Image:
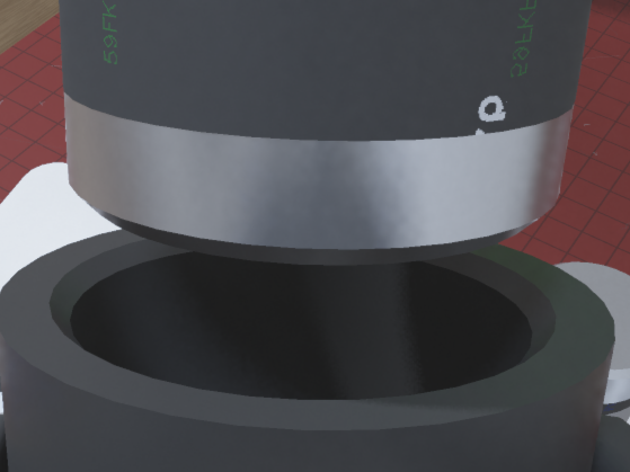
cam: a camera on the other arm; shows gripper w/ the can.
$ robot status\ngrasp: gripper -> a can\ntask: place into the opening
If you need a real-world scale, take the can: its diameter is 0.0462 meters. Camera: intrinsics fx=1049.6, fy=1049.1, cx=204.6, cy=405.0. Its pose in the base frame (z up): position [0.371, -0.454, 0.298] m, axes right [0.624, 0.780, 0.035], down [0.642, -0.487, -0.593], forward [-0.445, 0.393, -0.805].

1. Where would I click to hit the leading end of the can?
(307,192)
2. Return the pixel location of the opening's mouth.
(298,294)
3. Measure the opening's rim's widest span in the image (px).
464 px
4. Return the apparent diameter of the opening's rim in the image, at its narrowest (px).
159 px
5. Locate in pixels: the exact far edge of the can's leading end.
(309,142)
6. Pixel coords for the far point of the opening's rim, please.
(301,229)
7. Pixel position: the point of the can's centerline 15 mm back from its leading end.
(317,29)
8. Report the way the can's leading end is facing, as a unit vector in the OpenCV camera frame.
[-0.01, 0.89, 0.46]
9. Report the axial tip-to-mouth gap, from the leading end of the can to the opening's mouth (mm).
11.6 mm
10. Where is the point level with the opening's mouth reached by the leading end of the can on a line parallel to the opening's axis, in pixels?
(302,305)
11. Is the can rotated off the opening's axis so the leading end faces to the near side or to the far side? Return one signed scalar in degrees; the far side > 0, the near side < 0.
+1
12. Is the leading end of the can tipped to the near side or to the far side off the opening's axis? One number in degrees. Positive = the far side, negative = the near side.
+1
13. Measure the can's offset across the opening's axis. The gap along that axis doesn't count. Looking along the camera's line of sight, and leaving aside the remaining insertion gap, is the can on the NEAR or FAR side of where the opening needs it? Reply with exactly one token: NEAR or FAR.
NEAR
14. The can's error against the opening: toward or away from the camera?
Toward
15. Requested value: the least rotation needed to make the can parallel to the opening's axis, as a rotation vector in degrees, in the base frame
[-1, -1, 0]
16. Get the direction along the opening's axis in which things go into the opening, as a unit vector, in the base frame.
[0.38, -0.27, -0.88]
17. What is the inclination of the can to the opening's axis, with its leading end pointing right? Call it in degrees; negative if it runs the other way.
-1
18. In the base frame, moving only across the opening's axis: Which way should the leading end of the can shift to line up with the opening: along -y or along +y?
+y
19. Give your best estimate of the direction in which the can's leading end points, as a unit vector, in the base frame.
[0.36, -0.26, -0.89]
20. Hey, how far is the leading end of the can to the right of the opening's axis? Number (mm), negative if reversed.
+0.5
